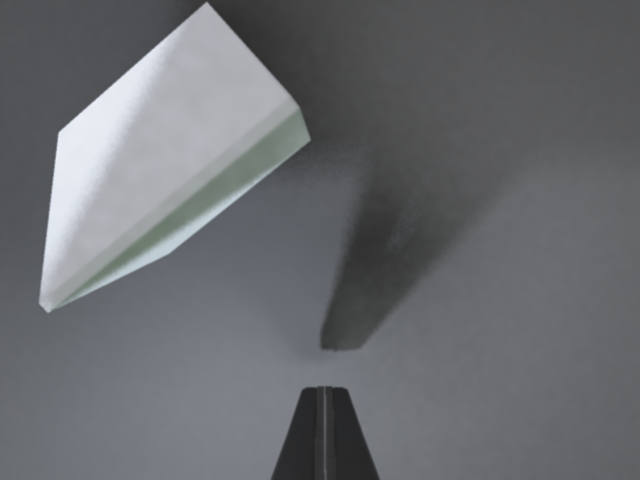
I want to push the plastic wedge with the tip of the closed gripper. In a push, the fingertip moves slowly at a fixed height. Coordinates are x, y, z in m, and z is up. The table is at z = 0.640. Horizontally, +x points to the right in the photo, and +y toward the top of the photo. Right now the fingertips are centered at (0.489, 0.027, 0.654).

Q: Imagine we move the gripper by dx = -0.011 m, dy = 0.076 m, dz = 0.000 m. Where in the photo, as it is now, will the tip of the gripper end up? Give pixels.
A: (274, 83)

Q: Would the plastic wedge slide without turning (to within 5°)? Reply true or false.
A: false
